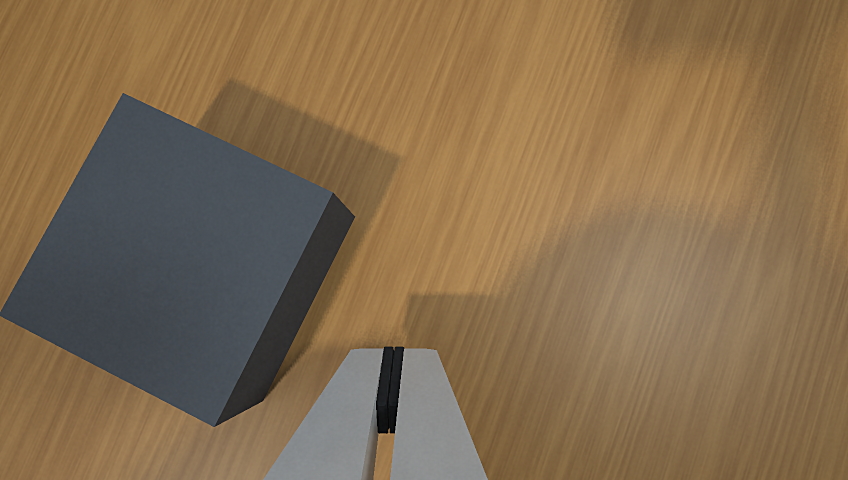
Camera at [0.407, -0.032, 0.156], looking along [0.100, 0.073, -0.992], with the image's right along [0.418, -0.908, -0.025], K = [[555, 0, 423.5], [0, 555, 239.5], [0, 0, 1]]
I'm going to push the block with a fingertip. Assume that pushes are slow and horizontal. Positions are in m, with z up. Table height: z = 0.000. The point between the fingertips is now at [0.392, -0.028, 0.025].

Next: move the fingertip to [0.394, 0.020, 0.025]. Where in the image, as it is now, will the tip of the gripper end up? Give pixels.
[214, 266]

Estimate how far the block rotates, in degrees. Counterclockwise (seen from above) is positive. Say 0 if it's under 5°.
0
